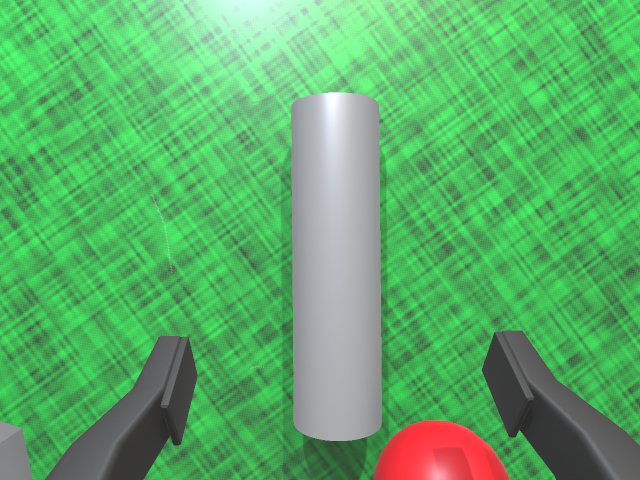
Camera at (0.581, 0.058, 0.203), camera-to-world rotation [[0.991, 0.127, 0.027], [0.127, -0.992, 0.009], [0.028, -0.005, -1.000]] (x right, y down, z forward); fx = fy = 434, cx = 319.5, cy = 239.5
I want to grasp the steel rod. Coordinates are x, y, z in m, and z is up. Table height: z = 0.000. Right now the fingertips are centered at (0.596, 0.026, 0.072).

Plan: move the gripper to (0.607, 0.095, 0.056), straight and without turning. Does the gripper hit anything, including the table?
No
